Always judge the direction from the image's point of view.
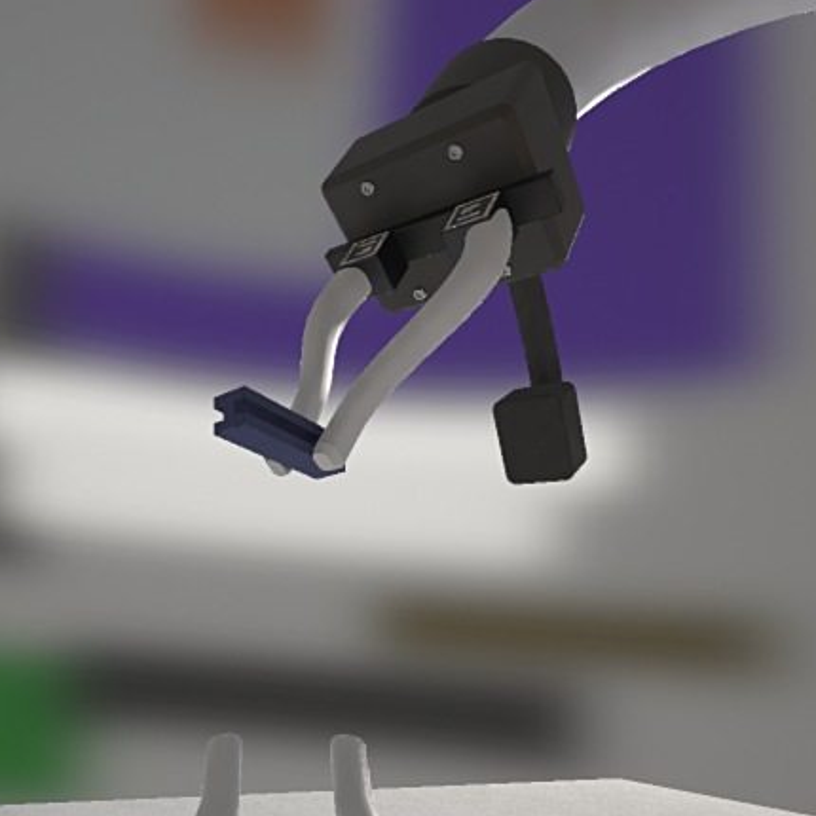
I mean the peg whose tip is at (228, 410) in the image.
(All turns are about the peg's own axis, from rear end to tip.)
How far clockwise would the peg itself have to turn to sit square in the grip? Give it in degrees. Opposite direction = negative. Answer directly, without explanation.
+9
